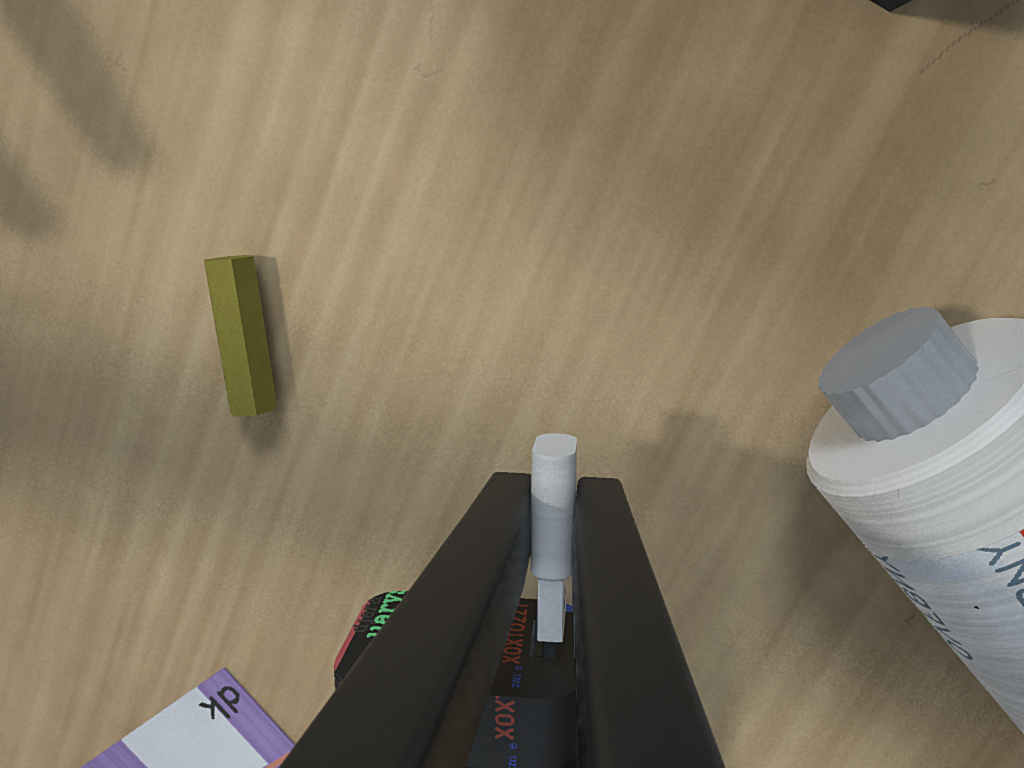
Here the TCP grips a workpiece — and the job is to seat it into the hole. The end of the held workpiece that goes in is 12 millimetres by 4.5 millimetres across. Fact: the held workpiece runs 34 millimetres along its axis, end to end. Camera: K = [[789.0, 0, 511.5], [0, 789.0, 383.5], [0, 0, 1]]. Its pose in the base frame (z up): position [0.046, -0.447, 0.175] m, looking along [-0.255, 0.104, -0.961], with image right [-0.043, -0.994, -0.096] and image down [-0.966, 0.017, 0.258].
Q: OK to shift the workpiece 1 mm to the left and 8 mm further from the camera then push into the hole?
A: Not yet. Swing the workpiece's tail end 3° nearer to the camera, pivoting on its leading end. Then make that move, and guide it straight in.
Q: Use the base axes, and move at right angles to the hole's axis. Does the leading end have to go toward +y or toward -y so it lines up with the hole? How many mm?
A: +y, 2 mm
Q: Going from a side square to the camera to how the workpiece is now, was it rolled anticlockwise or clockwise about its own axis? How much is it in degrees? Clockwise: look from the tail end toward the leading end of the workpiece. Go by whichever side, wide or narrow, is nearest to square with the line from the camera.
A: Clockwise, 3°
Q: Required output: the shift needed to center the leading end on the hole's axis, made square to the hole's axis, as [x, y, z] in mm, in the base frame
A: [0.1, 1.7, -7.9]
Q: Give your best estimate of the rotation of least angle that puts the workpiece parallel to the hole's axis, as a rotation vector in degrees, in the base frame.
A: [0, -3, -1]
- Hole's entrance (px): (544, 638)
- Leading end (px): (551, 625)
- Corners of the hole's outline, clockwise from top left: (533, 620), (558, 621), (555, 658), (529, 656)
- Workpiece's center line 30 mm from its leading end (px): (554, 468)
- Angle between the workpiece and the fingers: 93°
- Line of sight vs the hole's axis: 57°
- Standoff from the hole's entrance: 8 mm
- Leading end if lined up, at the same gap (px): (545, 602)
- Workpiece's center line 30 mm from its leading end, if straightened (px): (556, 471)
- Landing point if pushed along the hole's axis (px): (550, 663)
